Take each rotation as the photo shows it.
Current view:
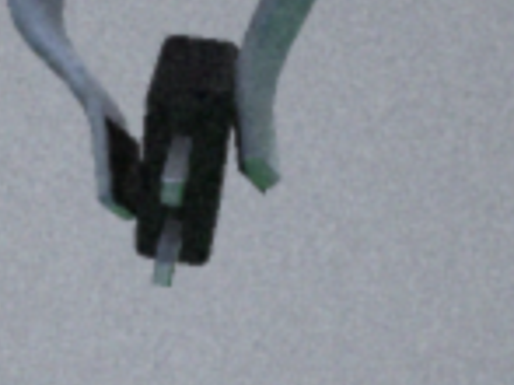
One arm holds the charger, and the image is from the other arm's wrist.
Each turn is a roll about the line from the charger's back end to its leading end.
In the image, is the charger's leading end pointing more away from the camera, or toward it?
toward
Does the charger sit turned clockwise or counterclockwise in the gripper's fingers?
clockwise
